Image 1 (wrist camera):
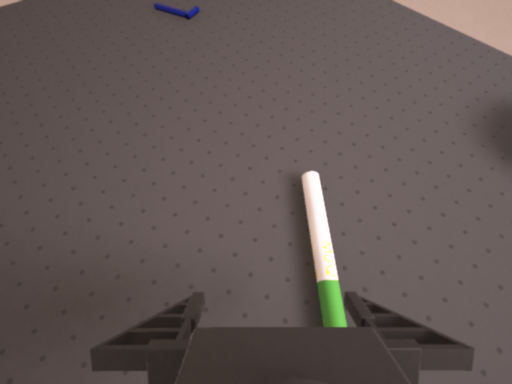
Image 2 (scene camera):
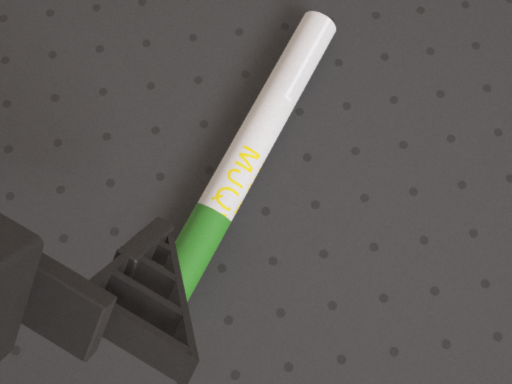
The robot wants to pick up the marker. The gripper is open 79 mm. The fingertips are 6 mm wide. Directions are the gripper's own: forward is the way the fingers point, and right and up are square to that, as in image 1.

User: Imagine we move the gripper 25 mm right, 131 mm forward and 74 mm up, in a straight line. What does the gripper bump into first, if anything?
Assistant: Nothing
